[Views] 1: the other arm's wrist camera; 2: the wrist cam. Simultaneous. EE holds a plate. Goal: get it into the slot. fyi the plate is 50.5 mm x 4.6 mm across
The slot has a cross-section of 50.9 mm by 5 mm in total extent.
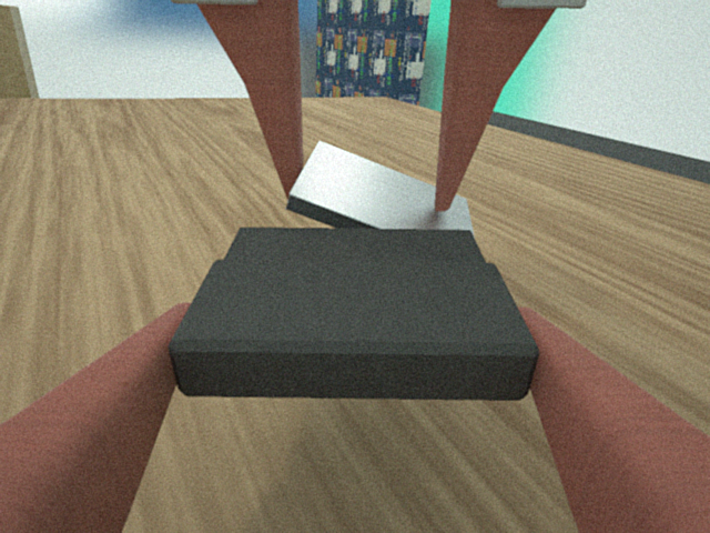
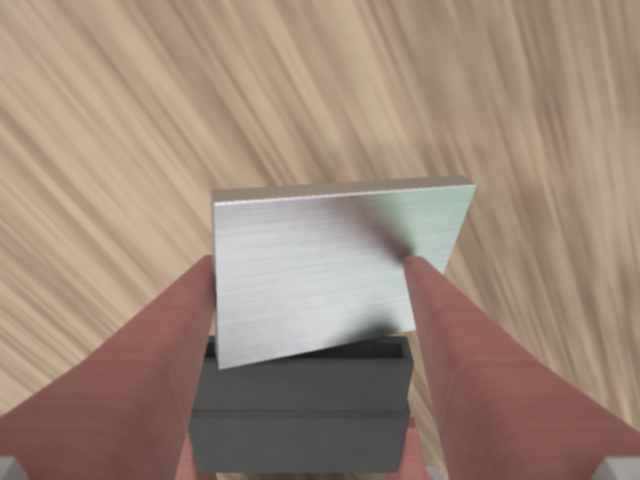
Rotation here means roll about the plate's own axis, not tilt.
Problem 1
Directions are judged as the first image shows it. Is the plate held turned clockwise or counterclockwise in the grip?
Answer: clockwise
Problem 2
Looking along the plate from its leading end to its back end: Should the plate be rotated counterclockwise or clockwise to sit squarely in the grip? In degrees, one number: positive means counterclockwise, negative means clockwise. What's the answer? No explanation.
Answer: 19
